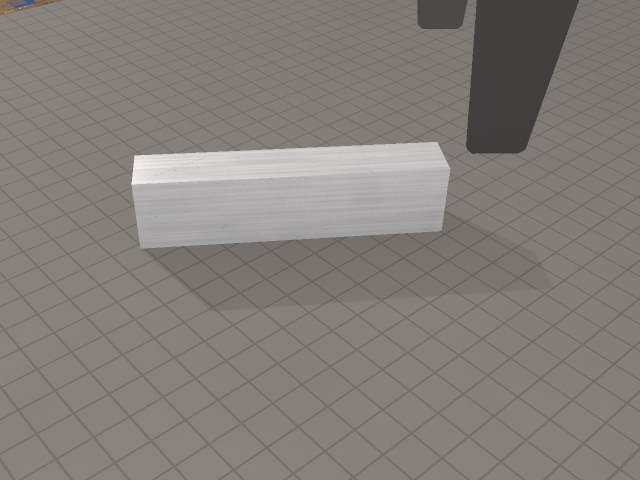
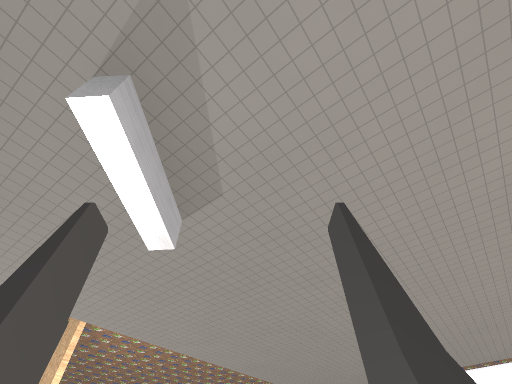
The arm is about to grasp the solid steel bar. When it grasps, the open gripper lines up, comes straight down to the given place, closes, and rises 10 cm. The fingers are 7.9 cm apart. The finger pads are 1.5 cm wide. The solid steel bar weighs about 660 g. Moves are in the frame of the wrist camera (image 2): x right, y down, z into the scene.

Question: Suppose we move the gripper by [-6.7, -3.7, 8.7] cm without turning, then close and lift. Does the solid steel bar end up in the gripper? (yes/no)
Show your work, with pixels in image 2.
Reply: Open fingertips: [80, 149] and [197, 150]
Their height above the table: 0.6 cm
Way in: clear.
The fingers overlap it by 2.5 cm from their tips.
Width at the pads: 2.1 cm
Once gripped, the pads press on it head-on.
Weight: about 660 g
Center of mass: [140, 177], 1.6 cm horizontally from the middle of where it's gripped
The pads can hold that.
Answer: yes
